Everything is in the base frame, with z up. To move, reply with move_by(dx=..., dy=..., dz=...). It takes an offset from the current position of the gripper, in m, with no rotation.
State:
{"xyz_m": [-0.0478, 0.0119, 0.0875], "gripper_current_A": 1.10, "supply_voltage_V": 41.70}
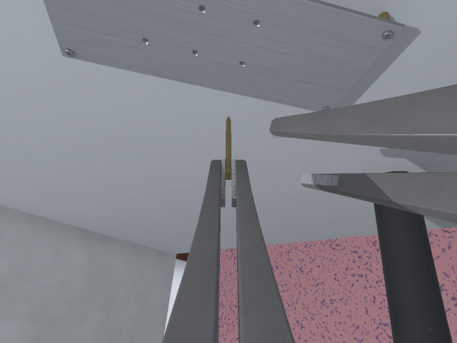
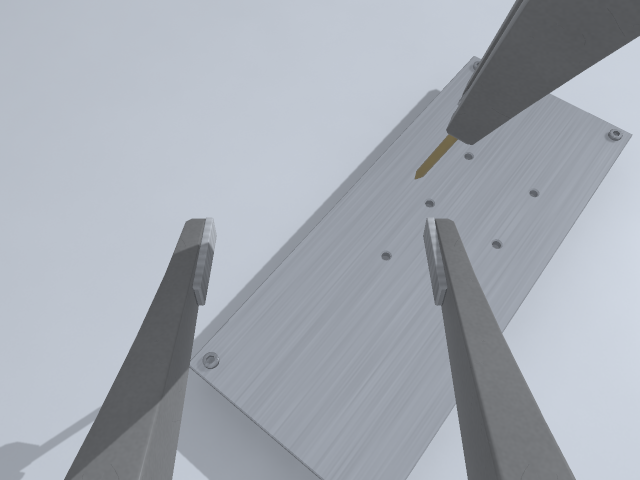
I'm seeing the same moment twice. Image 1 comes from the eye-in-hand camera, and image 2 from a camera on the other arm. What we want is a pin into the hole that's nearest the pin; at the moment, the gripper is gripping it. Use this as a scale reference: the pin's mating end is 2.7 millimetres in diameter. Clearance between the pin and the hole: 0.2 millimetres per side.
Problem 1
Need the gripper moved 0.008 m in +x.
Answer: move_by(dx=0.0080, dy=0.0000, dz=0.0000)

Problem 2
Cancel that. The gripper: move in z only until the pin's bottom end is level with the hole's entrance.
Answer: move_by(dx=0.0000, dy=0.0000, dz=-0.0405)
